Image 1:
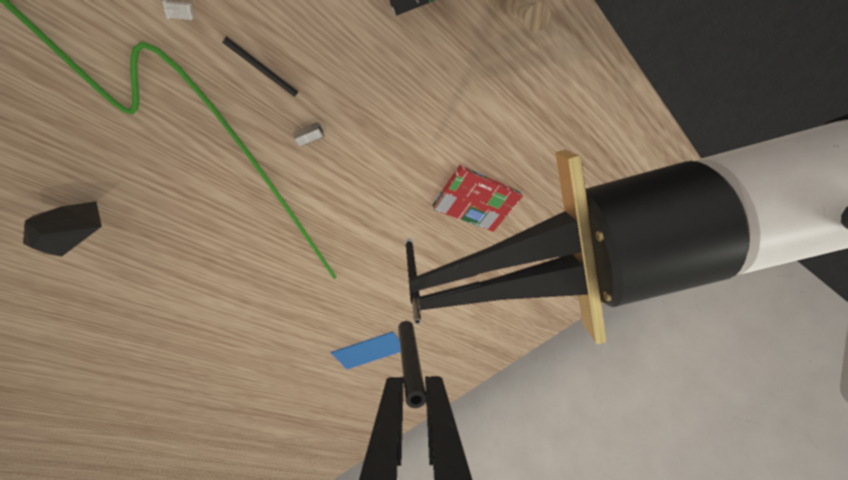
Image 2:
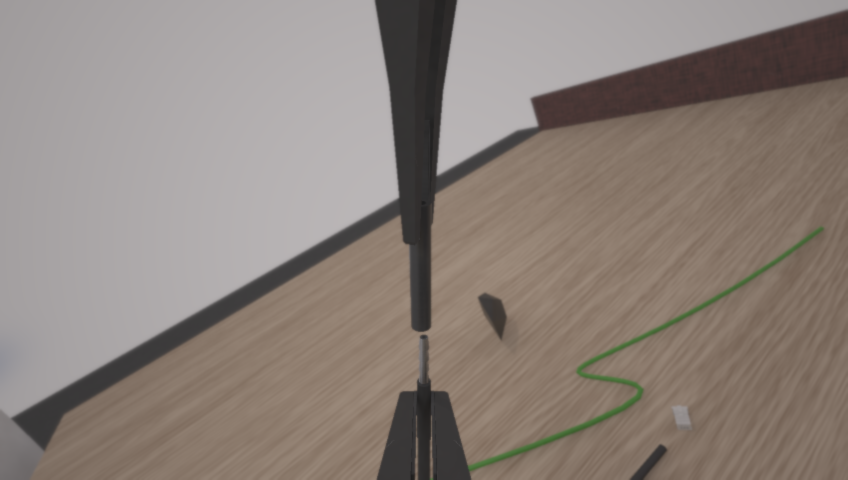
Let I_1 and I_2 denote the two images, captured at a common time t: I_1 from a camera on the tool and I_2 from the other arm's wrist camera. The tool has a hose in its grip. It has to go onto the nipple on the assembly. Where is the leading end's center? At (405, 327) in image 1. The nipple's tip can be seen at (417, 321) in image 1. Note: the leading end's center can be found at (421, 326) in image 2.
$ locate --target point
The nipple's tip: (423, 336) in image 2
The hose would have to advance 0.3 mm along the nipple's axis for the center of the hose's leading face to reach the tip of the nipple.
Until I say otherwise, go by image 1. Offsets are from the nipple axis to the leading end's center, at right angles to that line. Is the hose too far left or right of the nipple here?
left

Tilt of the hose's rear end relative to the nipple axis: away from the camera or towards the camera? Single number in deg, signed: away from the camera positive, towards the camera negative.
0

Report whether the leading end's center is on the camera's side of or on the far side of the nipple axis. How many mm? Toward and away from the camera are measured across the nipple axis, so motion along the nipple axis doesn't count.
Far side, 2 mm

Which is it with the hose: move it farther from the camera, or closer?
Move it closer to the camera, 2 mm.

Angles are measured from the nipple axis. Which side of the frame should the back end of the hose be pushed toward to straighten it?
Left
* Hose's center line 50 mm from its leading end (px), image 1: (415, 398)
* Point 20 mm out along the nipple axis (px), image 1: (420, 345)
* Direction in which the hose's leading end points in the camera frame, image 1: [-0.12, -0.34, 0.93]
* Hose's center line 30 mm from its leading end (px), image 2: (420, 257)
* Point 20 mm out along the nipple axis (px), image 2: (423, 289)
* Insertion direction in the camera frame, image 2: [0.00, 0.93, 0.38]
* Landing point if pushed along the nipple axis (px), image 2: (421, 326)
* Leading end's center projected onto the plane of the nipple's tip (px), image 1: (405, 326)
